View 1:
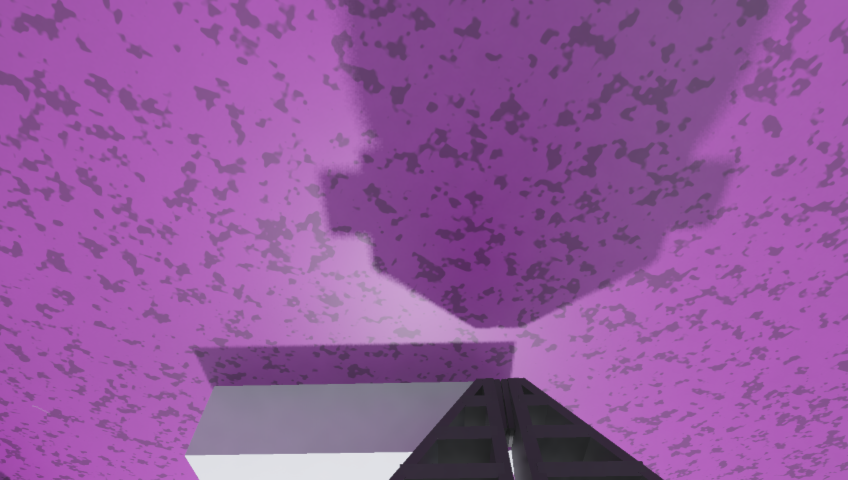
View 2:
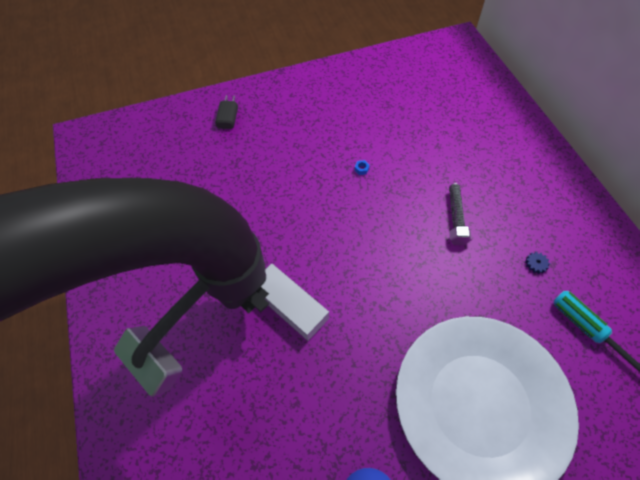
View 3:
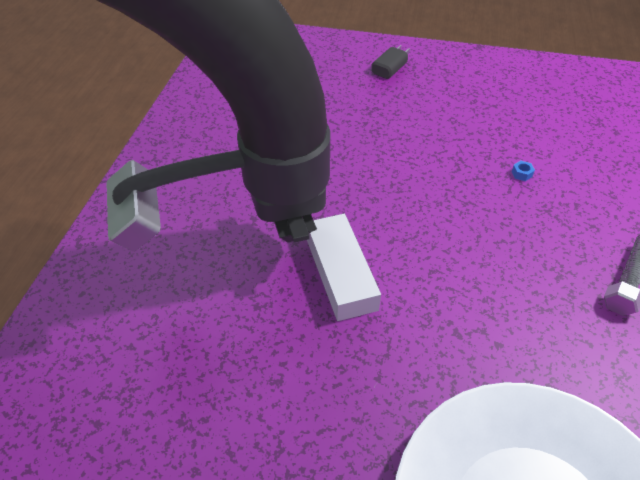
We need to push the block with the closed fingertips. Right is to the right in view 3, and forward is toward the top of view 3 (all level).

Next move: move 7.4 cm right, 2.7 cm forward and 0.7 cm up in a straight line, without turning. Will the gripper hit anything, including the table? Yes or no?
Yes
